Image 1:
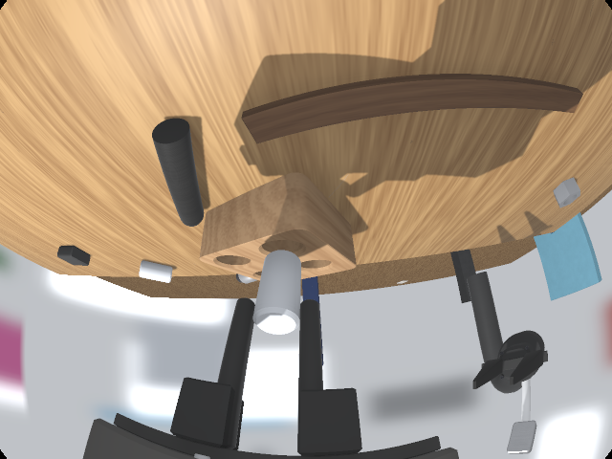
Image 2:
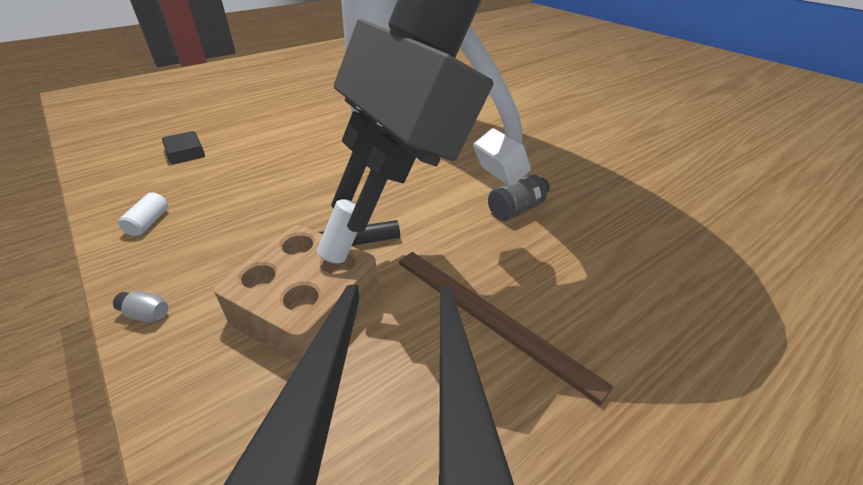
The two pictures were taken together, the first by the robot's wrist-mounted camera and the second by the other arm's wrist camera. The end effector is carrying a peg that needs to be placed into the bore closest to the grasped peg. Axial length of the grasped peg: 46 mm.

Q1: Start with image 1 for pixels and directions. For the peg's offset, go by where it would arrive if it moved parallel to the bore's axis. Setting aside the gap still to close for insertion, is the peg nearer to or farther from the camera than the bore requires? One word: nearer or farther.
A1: farther
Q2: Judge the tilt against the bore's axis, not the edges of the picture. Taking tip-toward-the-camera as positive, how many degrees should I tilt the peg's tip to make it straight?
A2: 31 degrees
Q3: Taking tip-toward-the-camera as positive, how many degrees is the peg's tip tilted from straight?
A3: -31 degrees
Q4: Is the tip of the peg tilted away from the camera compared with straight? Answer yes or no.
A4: yes
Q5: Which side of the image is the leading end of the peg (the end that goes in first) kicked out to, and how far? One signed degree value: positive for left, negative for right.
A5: -5°
